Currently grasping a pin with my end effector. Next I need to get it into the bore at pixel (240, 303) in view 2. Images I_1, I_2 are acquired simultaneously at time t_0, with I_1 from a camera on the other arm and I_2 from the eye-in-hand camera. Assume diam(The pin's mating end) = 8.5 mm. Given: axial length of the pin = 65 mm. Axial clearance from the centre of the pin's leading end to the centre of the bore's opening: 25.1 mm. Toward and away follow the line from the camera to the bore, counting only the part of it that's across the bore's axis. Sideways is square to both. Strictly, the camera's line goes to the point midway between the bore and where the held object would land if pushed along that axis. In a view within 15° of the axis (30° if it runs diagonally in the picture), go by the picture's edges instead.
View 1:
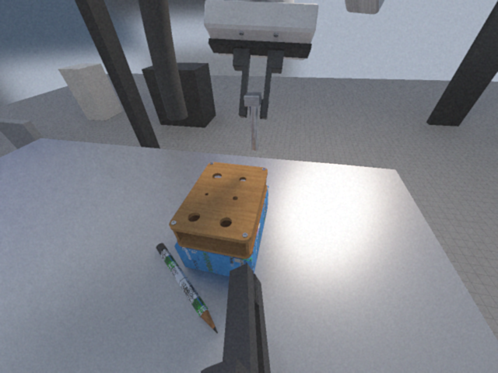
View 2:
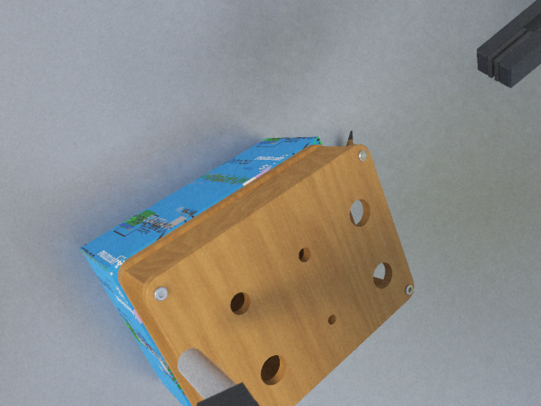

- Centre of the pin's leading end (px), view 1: (255, 149)
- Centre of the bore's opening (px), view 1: (242, 179)
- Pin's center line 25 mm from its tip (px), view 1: (254, 130)
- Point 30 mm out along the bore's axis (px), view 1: (241, 158)
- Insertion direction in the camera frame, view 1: [0.02, 0.75, 0.66]
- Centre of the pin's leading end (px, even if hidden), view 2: (189, 361)
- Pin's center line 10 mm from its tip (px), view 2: (203, 375)
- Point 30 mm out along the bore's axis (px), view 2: (286, 327)
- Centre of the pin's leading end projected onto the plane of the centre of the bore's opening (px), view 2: (159, 334)
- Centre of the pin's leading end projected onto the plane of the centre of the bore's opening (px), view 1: (255, 165)

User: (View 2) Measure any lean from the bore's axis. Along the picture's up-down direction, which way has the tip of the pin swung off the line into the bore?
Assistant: Upward

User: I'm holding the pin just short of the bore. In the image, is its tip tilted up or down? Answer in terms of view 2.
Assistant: Up

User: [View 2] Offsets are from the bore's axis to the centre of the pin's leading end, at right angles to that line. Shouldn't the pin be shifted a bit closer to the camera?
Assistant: No

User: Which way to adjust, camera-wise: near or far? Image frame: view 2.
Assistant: Far.
